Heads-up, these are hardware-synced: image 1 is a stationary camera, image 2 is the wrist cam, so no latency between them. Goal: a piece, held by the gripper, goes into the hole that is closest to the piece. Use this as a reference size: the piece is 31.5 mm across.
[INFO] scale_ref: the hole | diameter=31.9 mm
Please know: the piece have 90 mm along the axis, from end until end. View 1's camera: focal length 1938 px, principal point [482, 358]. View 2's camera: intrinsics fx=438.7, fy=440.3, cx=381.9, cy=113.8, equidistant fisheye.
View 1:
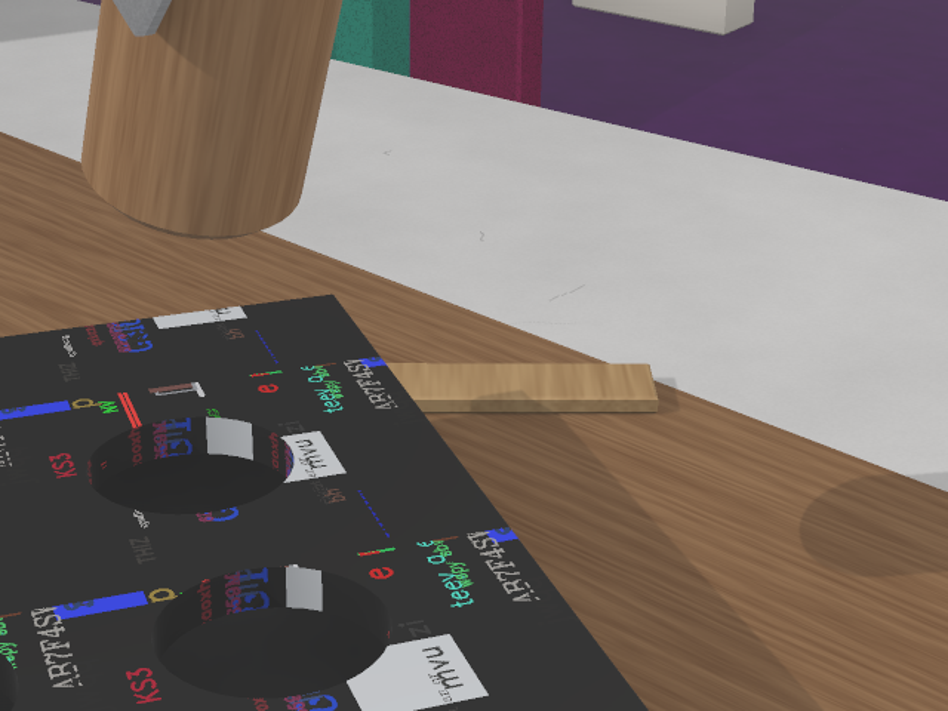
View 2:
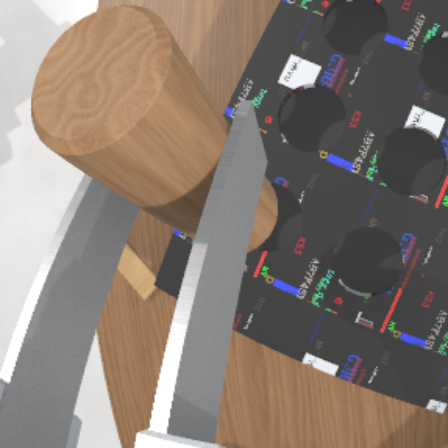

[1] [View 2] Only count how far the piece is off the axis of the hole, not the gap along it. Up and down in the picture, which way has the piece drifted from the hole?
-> Up
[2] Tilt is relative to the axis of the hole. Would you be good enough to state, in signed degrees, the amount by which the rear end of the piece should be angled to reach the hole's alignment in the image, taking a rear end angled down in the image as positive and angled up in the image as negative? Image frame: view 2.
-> +17°
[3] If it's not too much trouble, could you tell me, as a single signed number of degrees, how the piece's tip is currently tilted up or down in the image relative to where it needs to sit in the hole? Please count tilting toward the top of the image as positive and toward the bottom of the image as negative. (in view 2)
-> -17°
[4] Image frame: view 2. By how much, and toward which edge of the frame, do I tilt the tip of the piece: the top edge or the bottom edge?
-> 17° toward the top edge
